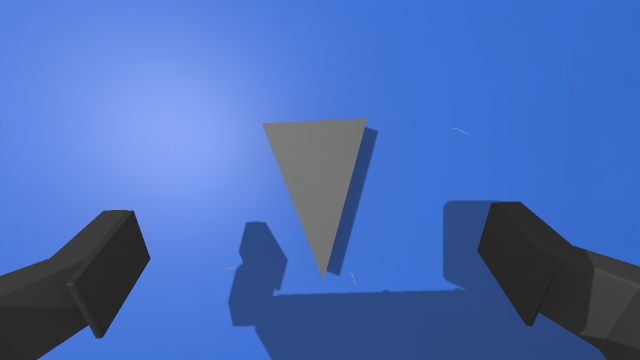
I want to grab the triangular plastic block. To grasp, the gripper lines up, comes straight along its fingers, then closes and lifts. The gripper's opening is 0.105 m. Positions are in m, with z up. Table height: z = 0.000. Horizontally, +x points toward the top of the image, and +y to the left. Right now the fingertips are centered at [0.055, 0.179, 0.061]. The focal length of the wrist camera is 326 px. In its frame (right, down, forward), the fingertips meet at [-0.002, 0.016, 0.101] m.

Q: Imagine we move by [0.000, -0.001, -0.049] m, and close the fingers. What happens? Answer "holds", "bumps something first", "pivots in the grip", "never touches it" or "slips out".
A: holds

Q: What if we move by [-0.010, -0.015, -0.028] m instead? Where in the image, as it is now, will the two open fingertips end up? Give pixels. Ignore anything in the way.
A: [218, 249] and [482, 243]

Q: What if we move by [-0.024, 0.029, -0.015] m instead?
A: [82, 298] and [380, 290]

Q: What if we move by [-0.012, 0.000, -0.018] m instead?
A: [169, 260] and [458, 253]

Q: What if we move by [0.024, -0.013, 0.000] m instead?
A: [186, 155] and [523, 149]

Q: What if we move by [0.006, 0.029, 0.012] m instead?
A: [8, 219] and [399, 210]

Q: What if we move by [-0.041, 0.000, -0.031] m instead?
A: [183, 324] and [444, 317]
